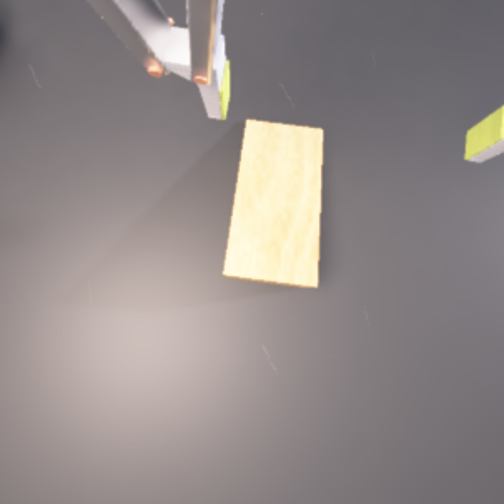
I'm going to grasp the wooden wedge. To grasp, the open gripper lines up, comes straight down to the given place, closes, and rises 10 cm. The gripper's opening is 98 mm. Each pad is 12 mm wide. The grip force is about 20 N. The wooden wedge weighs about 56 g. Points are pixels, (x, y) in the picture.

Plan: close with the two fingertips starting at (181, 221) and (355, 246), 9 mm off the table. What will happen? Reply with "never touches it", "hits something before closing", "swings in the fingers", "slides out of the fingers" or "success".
success
